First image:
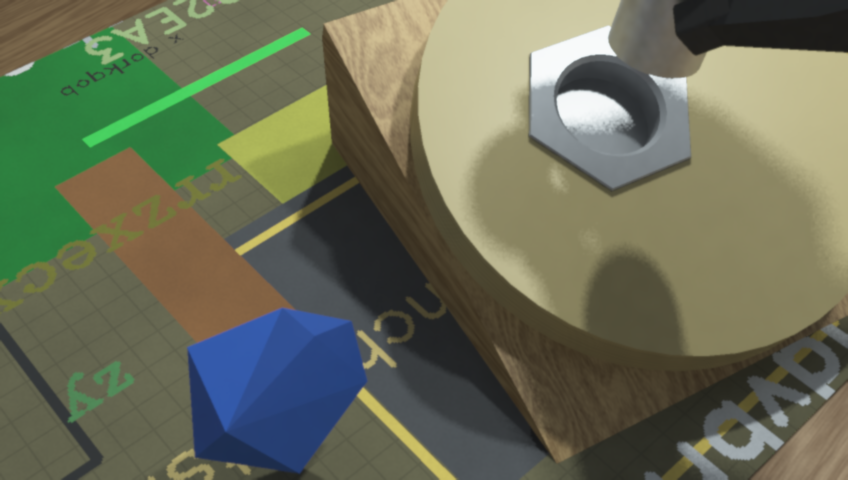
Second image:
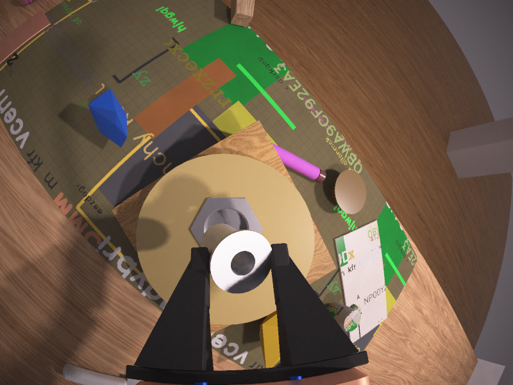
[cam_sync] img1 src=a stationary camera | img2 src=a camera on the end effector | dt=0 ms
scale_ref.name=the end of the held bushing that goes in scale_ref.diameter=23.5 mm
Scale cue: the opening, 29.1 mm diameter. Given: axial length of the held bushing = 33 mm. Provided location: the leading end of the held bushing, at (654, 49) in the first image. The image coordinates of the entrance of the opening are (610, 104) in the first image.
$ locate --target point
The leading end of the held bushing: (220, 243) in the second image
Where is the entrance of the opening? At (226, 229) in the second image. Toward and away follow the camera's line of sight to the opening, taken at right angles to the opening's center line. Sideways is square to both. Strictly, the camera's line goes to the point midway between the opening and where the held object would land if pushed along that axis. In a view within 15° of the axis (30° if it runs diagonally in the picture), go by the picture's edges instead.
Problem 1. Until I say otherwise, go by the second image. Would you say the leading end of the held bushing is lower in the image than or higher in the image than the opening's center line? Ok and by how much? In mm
Lower, 0.3 mm
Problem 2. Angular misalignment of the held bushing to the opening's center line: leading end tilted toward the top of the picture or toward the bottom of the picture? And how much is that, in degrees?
Up, 0.6°
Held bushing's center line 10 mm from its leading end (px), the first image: (669, 13)
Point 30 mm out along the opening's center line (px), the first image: (652, 40)
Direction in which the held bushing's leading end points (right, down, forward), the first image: [-0.18, 0.70, 0.69]
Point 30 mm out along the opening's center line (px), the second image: (224, 242)
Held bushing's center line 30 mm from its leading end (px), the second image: (240, 261)
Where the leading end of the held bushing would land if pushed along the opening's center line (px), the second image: (222, 230)
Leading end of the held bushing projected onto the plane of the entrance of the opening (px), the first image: (612, 112)
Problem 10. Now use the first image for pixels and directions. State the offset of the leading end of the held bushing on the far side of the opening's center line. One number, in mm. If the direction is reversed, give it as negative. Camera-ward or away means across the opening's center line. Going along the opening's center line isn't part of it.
-2.0
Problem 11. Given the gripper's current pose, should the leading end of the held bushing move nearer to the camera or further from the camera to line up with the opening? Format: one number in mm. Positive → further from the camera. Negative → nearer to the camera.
+2.0
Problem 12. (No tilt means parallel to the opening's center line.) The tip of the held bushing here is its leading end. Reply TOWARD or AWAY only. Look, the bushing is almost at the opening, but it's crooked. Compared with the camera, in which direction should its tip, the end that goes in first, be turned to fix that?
AWAY
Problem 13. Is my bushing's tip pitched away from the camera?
No.
